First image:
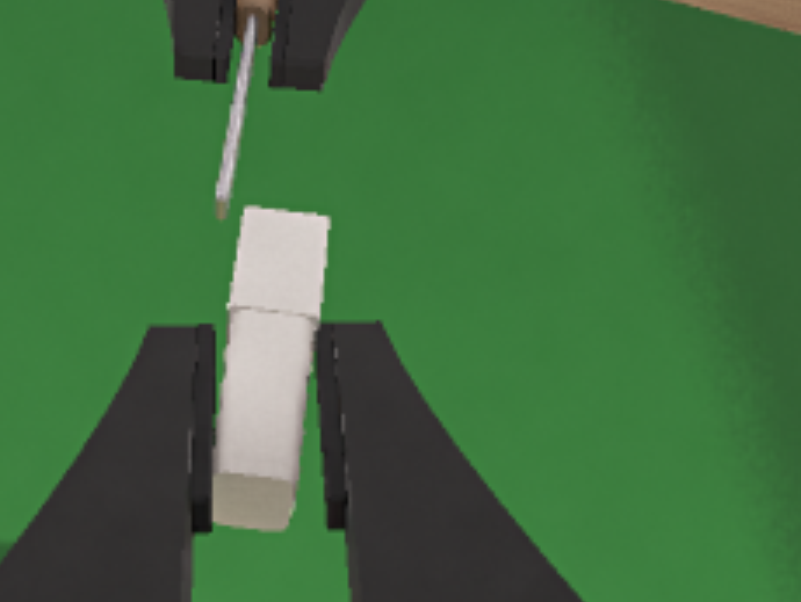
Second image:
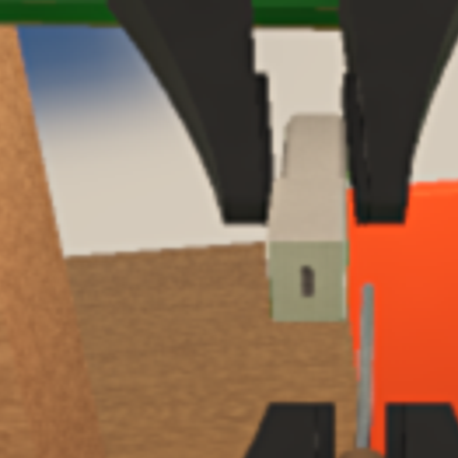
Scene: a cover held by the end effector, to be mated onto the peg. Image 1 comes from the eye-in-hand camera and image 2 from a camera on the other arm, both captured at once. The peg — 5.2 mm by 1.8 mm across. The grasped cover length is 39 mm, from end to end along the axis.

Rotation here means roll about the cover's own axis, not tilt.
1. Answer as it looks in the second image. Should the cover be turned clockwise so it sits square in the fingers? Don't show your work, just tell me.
yes
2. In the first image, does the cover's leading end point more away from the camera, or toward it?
away
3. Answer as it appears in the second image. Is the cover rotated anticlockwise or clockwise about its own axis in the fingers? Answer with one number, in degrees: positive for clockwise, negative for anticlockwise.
-5
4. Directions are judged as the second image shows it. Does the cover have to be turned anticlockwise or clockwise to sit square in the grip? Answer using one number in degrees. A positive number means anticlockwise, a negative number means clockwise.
-5
